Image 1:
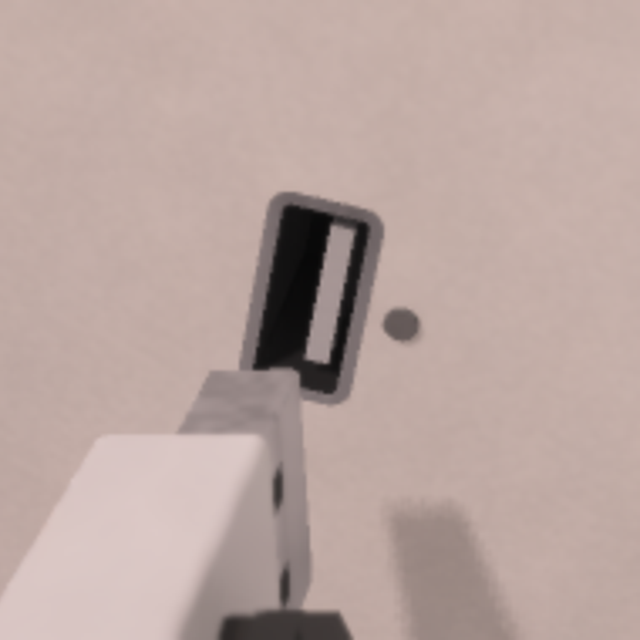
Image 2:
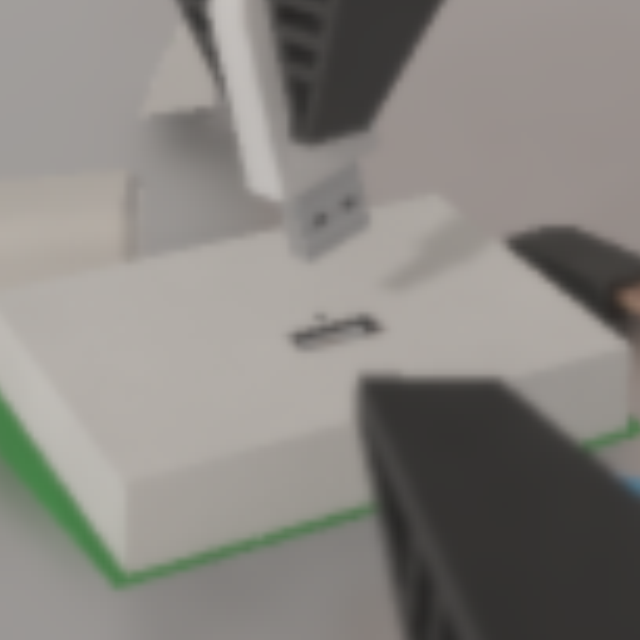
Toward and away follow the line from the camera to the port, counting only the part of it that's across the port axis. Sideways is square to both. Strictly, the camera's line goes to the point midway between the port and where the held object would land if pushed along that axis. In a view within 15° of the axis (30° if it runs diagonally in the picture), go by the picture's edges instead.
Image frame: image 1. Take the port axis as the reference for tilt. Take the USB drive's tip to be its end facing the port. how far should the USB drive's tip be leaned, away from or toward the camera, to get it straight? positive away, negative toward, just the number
-11°
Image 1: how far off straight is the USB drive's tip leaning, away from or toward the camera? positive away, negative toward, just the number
+11°
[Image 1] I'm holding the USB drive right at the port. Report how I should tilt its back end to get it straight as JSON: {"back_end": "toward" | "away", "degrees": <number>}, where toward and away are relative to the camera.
{"back_end": "away", "degrees": 11}
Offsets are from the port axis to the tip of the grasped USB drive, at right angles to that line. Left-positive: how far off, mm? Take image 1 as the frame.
-1.1 mm
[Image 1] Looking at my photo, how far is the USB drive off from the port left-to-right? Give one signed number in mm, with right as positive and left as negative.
+1.1 mm
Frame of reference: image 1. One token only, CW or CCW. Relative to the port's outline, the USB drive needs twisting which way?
CW
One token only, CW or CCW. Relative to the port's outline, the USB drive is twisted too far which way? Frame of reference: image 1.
CCW
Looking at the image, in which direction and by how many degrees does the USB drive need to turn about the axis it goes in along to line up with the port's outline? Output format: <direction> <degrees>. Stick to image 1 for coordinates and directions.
clockwise 15
